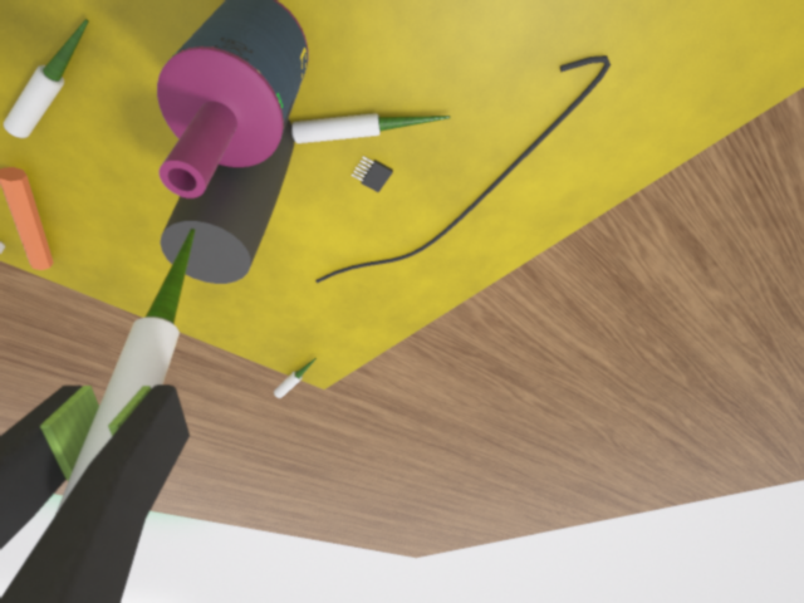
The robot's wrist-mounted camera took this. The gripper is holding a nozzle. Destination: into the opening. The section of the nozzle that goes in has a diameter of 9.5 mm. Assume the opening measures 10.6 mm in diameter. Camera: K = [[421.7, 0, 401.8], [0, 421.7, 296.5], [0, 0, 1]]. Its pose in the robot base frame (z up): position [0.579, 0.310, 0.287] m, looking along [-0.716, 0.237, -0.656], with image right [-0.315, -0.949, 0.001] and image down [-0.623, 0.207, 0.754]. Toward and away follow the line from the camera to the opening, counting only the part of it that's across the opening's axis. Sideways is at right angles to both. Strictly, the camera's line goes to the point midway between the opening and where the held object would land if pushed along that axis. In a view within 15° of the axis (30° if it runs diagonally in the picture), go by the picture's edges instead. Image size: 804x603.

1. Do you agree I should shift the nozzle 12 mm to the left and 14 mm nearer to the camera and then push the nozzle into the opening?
Not yet. Swing the nozzle's tail end 4° to the left, pivoting on its tip. Then make that move, and push it straight in.
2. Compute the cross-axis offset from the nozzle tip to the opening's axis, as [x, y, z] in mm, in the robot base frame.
[17.1, -5.3, 0.0]
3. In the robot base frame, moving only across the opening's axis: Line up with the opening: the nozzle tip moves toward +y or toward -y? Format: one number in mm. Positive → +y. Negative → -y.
-5
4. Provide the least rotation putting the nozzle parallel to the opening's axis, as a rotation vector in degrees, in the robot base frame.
[-3, 3, 0]
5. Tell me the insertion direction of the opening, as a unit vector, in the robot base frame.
[0.00, 0.00, -1.00]
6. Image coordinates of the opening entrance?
(182, 179)
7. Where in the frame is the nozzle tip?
(192, 229)
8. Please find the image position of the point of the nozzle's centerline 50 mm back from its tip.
(156, 330)
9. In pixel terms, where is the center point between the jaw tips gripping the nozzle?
(127, 412)
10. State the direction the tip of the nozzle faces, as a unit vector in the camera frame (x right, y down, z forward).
[-0.07, -0.77, 0.63]
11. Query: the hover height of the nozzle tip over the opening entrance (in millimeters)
9 mm
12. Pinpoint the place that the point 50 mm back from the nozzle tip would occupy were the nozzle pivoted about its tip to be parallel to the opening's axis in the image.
(144, 327)
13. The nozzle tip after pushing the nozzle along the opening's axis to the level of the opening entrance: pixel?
(199, 216)
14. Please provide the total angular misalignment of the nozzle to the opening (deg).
4°
